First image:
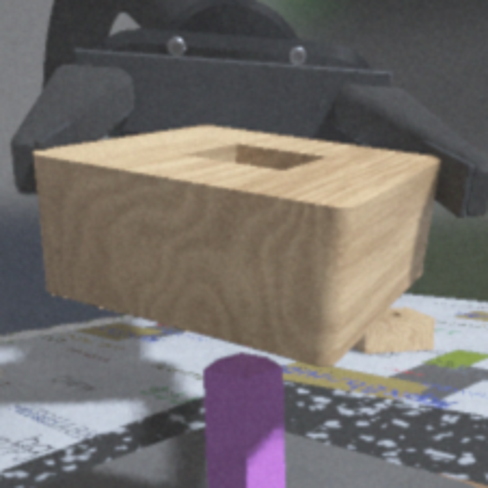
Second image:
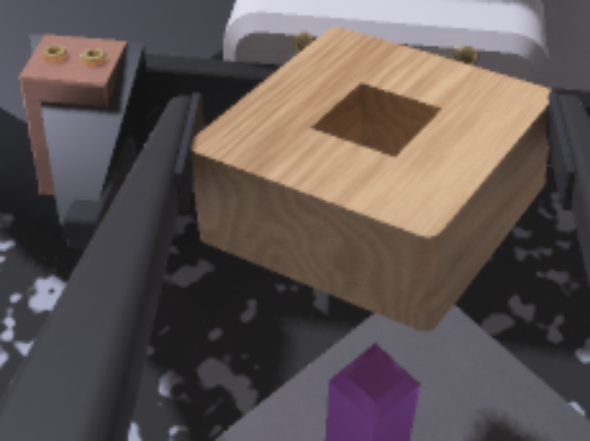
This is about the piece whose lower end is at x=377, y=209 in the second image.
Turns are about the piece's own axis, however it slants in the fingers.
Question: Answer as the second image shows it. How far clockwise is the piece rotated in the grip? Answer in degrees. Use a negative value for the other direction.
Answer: +31
